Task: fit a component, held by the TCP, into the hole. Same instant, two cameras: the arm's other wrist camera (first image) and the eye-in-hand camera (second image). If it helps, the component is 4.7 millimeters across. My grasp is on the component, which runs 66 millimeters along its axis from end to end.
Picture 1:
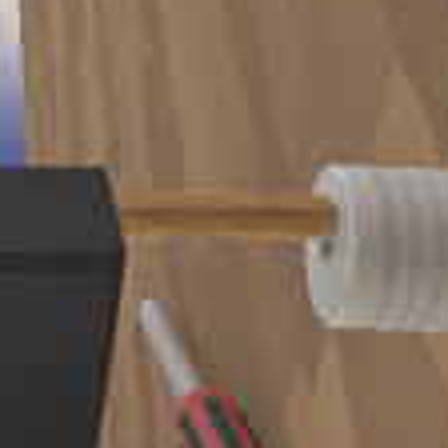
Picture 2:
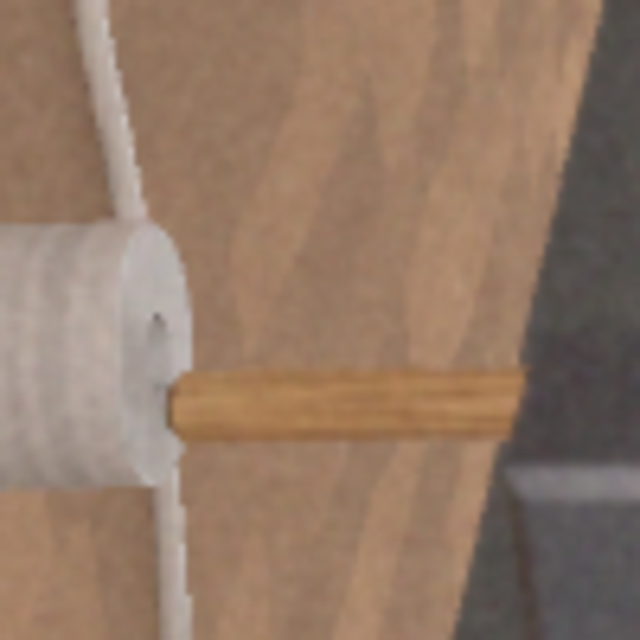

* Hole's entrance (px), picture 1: (326, 245)
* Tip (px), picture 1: (333, 217)
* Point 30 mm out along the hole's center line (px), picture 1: (37, 234)
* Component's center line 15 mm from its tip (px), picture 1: (186, 215)
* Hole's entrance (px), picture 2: (158, 353)
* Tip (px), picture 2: (172, 407)
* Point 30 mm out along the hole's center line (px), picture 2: (635, 338)
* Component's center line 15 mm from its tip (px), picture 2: (407, 404)
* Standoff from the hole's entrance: 0.2 mm
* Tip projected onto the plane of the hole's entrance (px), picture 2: (169, 407)
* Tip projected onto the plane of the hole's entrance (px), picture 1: (335, 217)
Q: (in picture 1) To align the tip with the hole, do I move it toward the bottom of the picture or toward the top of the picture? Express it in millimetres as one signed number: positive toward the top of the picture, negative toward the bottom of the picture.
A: -2.9
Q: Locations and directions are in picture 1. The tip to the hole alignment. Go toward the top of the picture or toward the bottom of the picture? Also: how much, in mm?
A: 2.9 mm down
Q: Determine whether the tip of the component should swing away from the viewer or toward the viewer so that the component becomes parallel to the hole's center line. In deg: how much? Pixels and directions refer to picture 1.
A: 2° toward
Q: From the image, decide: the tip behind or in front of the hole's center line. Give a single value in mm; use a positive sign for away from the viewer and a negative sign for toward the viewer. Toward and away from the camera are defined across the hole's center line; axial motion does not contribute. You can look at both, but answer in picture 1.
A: -2.8
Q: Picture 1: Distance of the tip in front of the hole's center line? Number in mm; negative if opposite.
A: 2.8
